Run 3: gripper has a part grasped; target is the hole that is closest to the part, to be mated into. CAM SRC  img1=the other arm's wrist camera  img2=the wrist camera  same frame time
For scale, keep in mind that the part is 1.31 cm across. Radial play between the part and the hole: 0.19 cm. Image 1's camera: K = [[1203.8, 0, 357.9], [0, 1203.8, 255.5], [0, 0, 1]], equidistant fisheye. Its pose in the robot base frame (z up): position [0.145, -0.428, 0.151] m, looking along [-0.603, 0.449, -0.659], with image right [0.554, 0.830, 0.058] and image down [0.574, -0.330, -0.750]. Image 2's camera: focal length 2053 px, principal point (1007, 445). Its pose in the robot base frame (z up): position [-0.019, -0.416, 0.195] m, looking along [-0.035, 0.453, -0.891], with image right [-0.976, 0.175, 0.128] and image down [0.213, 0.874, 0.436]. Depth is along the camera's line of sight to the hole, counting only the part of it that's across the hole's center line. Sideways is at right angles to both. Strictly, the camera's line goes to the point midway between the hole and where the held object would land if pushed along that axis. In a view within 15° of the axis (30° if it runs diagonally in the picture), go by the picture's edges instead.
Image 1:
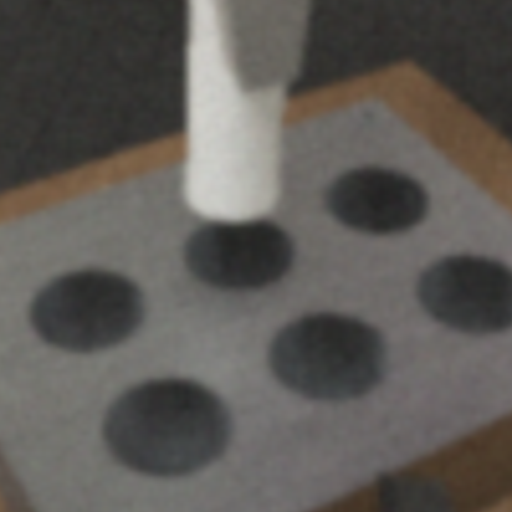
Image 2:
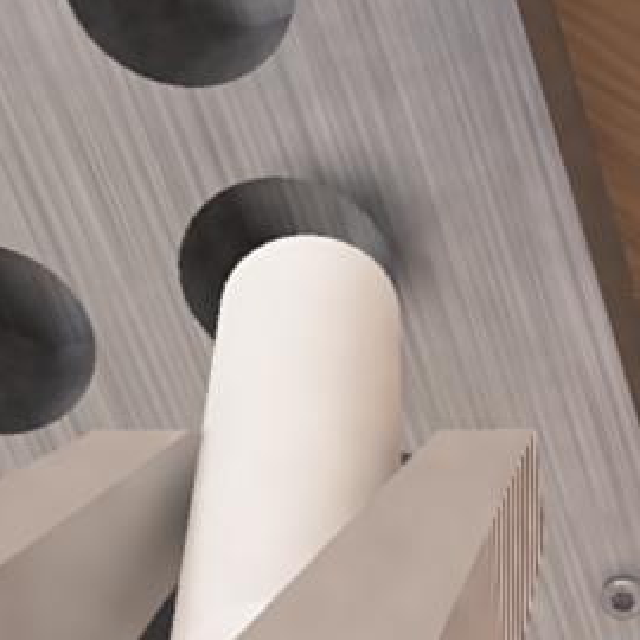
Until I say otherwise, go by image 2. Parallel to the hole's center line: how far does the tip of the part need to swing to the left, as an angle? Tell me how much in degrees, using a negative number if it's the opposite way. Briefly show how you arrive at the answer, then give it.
Tip at (311, 313)
30 mm back along its center line: (297, 518)
If it were straight, that would be at (230, 489)
The difference has a component of 73.3 px to the right
At about 16.2 px/mm, that's 73.3 / 16.2 = 4.5 mm
Its rear end leans asin(4.5 / 30) = 9° that way, so its tip points to the left
Final answer: -9
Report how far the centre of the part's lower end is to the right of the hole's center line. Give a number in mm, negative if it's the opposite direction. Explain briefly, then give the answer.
Tip at (311, 313), hole at (287, 276)
Gap along the axis ≈ 8.0 mm
Pushed straight in, it lands at (328, 275)
Its miss has a component of 36.5 px to the right
Scale that way ≈ 13.1 px/mm
Offset = 36.5 / 13.1 = 2.8 mm
Final answer: 2.8
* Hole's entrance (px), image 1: (239, 251)
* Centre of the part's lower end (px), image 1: (232, 196)
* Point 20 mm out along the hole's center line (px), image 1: (239, 141)
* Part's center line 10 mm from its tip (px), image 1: (235, 135)
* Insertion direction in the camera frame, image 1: [-0.06, 0.75, 0.66]
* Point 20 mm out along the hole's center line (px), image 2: (236, 377)
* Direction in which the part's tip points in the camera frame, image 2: [-0.25, -0.50, 0.83]
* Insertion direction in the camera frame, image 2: [-0.13, -0.44, 0.89]
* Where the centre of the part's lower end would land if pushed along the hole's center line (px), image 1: (233, 238)
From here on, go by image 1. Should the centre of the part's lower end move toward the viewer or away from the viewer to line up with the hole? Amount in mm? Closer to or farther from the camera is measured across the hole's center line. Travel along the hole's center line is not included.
3.0 mm toward
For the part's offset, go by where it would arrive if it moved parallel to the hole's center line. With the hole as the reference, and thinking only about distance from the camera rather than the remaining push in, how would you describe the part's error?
Further from the camera than the target
